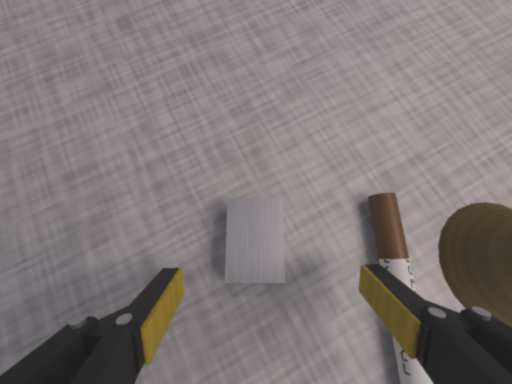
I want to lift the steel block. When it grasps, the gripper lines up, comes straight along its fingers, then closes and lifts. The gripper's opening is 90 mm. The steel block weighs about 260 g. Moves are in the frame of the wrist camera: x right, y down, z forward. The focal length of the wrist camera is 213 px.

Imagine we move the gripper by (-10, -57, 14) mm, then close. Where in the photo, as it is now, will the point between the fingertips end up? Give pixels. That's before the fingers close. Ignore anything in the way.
(253, 170)

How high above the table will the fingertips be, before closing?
29 mm

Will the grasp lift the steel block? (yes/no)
no
